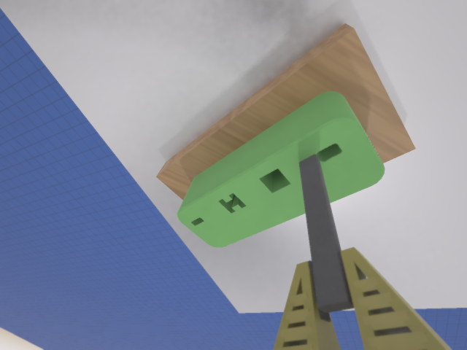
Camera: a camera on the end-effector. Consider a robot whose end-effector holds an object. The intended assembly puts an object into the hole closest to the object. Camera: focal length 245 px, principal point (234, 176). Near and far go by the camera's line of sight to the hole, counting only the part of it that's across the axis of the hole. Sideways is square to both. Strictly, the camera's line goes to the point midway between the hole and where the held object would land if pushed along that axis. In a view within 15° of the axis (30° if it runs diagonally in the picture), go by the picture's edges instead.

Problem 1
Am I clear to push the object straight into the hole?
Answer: No. Tilt the object's rear end 4 deg nearer to the camera, pivoting on its leading end. Move the object 10 mm to the right and 2 mm nearer to the camera. Then slide it straight in.

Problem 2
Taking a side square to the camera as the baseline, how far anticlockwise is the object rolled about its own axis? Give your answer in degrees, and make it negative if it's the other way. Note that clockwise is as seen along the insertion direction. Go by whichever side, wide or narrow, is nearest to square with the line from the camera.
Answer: 22

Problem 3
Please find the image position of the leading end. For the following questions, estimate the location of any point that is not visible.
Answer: (309, 161)

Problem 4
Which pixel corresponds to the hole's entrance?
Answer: (328, 153)

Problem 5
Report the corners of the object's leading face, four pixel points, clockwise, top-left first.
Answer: (298, 162), (315, 153), (320, 160), (303, 168)

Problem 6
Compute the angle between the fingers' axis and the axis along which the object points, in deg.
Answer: 10 deg

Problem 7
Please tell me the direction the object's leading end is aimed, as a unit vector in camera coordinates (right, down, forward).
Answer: [0.12, -0.65, 0.75]

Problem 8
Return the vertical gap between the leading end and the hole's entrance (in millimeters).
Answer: 0 mm

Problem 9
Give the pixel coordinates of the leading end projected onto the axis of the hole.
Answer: (328, 153)

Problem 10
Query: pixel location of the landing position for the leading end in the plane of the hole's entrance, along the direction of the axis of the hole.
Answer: (309, 161)
